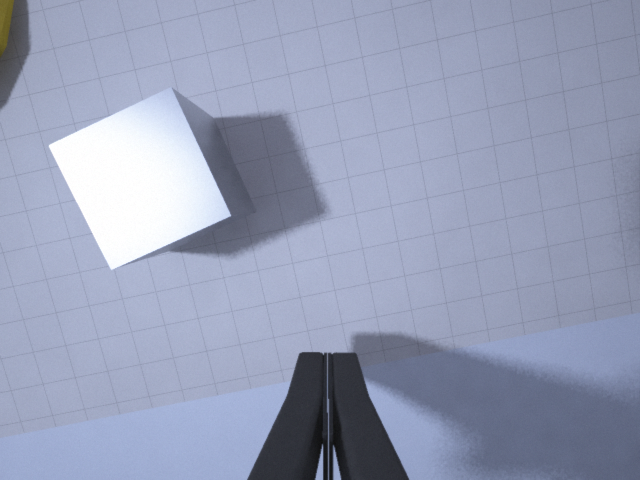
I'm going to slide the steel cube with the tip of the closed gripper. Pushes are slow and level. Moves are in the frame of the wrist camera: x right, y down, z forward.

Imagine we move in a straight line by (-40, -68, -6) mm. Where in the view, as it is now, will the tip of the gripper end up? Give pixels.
(215, 190)

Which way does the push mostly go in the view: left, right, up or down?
up

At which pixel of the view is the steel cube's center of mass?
(169, 183)

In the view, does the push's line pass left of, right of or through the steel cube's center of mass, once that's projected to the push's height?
Right of it

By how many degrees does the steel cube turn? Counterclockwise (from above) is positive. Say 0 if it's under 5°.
26

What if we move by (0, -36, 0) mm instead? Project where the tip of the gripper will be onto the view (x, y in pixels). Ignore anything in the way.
(327, 278)
